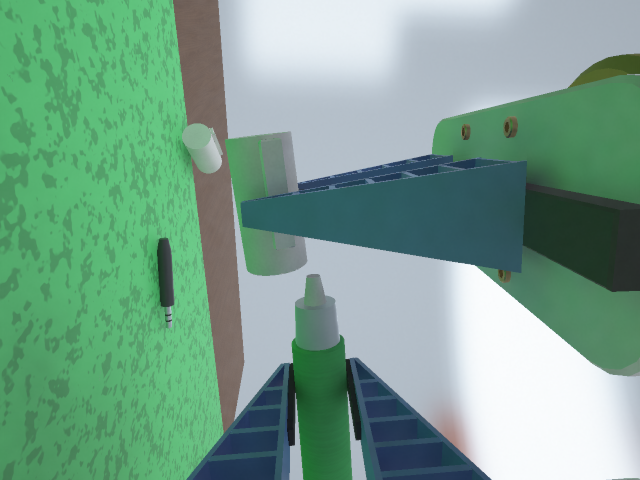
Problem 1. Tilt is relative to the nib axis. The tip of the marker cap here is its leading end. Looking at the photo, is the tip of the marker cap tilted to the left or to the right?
To the right.
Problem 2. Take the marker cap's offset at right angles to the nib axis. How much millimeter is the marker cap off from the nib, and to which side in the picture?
10.7 mm to the left
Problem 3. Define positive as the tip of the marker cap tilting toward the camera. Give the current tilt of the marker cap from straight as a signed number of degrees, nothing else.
-3.1
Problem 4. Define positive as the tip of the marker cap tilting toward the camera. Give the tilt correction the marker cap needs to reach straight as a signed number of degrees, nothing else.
3.1
